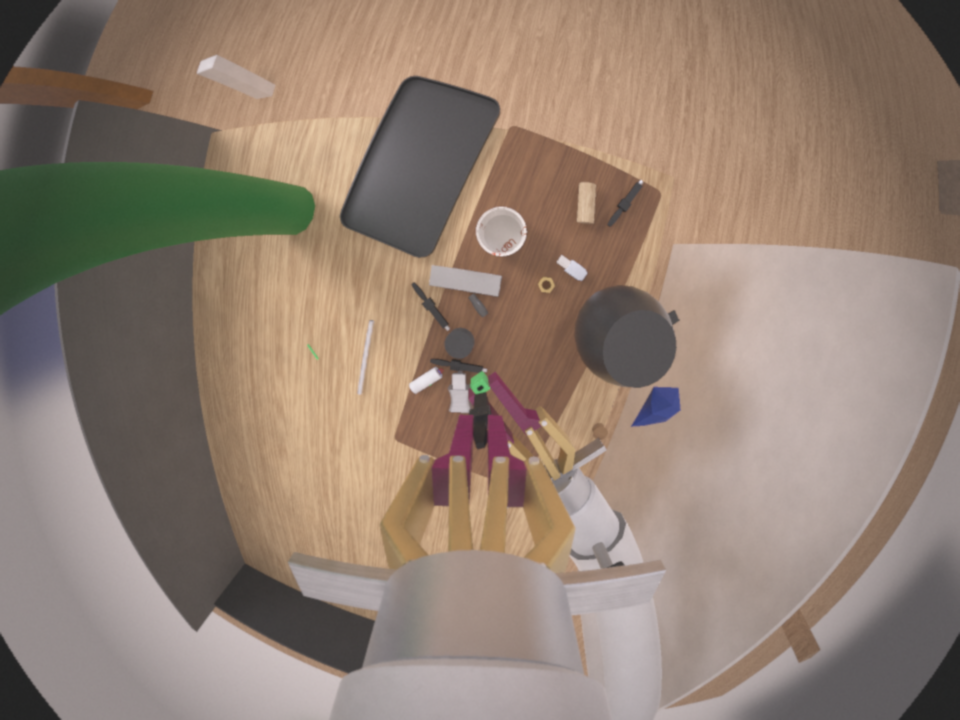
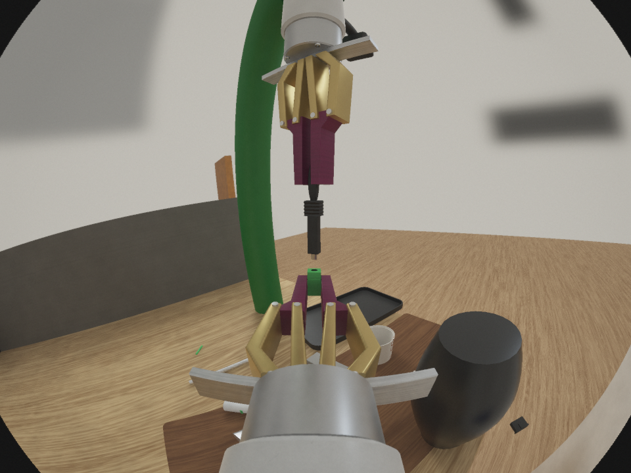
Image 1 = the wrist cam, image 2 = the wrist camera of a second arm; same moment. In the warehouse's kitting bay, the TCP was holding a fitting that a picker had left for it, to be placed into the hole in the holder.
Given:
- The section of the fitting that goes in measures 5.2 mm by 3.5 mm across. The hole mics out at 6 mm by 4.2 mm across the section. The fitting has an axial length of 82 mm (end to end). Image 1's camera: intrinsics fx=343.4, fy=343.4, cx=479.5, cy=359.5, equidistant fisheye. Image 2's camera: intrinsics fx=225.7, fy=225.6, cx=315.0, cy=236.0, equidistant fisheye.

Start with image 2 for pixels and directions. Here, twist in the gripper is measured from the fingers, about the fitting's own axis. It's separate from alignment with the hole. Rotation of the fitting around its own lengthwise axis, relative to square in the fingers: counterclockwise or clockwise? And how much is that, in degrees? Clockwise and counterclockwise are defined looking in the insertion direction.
Can't tell exactly from this view: probably between 8° clockwise and 30° counterclockwise. I'd look again from closer, or from another side.
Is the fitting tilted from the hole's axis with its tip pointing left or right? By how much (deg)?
0°
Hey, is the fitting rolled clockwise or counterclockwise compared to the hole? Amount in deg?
Can't tell exactly from this view: somewhere between 34° clockwise and 4° counterclockwise. A closer look or another angle would help.
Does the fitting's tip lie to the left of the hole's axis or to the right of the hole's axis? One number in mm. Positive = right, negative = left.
0
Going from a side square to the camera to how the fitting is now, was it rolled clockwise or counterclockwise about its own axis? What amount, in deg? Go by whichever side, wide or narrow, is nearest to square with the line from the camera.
Can't tell exactly from this view: somewhere between 91° clockwise and 12° clockwise. A closer look or another angle would help.
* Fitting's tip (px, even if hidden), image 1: (481, 394)
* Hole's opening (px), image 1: (480, 388)
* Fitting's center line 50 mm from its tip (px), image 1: (480, 421)
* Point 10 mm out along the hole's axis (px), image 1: (480, 392)
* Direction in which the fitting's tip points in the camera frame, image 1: [0.01, -0.25, 0.97]
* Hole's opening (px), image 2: (314, 270)
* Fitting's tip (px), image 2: (314, 259)
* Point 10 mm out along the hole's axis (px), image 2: (314, 259)
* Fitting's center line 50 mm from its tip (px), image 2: (313, 202)
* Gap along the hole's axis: 11 mm
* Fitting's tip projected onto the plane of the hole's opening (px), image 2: (314, 270)
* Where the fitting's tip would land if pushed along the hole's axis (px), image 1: (481, 390)
